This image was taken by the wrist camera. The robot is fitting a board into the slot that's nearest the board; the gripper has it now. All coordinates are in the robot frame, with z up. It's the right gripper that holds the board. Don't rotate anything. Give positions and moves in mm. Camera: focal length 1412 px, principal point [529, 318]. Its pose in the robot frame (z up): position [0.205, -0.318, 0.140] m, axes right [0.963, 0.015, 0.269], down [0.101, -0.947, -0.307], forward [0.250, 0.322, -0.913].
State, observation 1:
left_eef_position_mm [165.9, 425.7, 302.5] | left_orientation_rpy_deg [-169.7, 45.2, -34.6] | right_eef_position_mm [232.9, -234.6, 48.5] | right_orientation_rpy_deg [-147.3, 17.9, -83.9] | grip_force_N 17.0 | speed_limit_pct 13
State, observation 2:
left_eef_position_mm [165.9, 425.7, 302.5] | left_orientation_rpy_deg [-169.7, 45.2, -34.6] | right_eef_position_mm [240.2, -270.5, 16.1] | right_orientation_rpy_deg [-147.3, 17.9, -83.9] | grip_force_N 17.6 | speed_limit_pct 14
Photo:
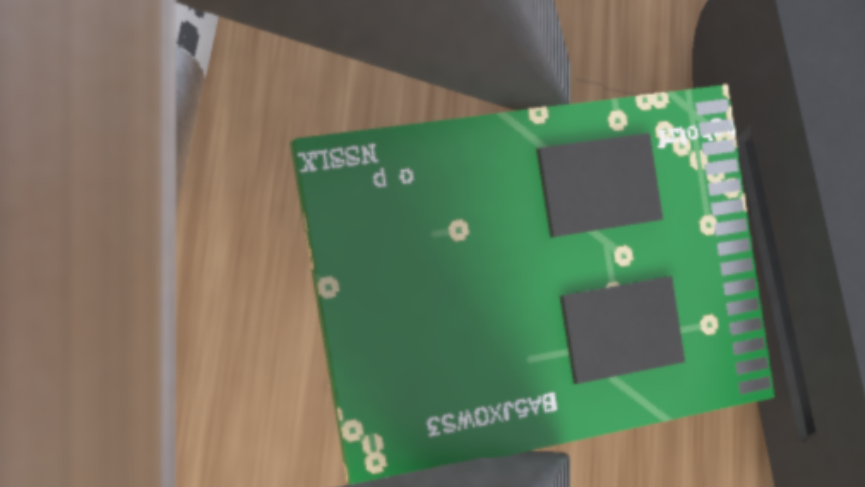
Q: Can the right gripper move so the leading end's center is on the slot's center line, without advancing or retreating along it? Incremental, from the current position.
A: [0.6, -3.1, -3.4]
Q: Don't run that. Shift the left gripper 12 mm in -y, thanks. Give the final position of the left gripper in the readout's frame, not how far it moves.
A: [165.9, 413.7, 302.5]
